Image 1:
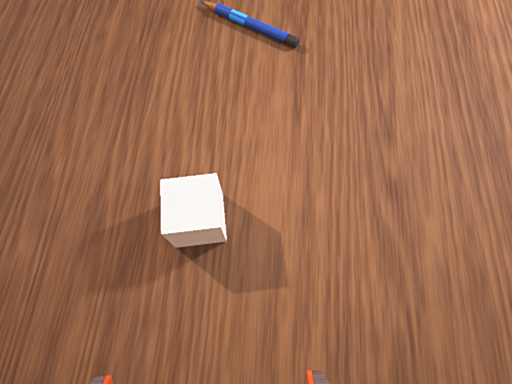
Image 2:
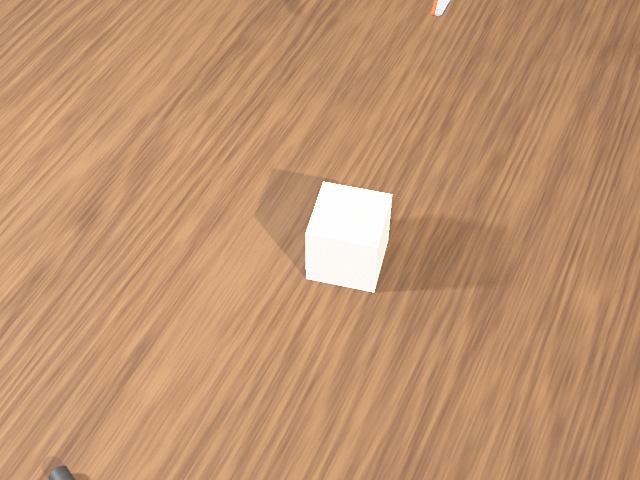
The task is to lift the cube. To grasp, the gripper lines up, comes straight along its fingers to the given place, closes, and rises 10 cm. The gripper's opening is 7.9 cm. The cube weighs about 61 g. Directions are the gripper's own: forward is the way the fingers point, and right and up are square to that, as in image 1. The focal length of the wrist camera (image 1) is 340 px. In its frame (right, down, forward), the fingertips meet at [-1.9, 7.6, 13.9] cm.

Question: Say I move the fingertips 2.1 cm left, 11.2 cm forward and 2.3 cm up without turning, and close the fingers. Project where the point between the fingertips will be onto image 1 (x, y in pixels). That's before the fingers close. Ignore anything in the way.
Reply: [197, 220]

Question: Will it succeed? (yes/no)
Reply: yes
